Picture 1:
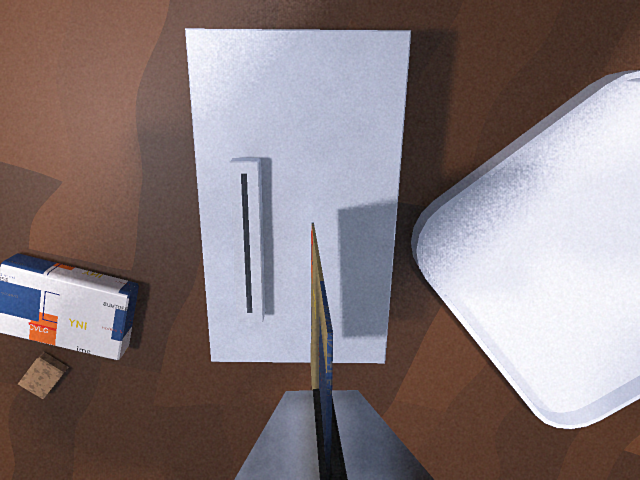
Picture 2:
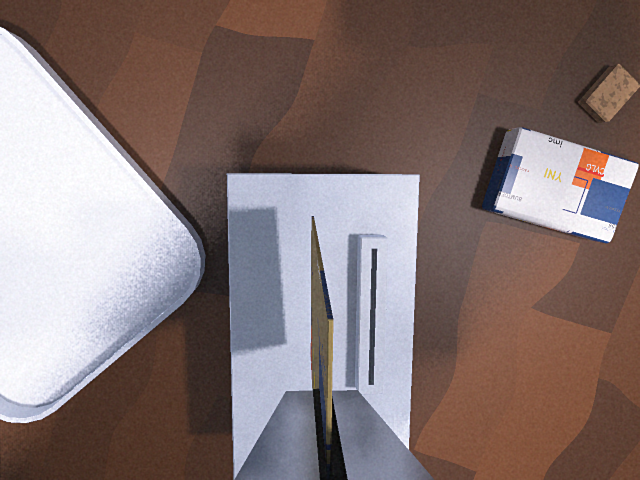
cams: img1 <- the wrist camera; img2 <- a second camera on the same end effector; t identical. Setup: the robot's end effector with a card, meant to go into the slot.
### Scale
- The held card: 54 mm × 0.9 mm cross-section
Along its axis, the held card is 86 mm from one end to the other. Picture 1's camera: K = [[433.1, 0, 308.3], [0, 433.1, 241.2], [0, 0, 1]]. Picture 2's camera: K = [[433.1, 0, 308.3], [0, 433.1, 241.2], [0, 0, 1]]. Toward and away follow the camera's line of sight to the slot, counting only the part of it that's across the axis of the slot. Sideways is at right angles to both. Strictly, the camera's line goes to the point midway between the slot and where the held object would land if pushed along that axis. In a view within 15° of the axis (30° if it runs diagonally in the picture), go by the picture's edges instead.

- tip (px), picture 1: [312, 296]
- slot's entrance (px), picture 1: [246, 247]
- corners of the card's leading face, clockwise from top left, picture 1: [311, 226], [313, 226], [313, 360], [310, 361]
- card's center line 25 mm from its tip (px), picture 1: [314, 326]
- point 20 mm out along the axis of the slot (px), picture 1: [238, 268]
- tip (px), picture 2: [312, 290]
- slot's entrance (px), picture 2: [372, 318]
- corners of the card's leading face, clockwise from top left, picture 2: [311, 220], [313, 219], [313, 355], [310, 355]
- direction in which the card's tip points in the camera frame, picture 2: [-0.02, -0.24, 0.97]
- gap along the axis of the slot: 11.4 mm
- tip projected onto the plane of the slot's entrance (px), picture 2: [310, 282]
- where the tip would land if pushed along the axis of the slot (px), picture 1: [312, 282]
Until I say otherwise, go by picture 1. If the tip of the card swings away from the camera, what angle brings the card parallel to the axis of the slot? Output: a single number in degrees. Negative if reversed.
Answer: -6
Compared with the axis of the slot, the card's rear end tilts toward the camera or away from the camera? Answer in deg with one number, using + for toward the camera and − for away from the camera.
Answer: 6
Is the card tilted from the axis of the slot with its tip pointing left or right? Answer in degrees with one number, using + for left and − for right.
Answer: 0
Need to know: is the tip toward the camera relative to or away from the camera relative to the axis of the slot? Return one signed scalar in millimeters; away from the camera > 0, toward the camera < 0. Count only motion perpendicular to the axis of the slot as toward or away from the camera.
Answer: 9.9
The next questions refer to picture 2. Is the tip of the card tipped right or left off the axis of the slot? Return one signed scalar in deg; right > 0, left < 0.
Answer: 4
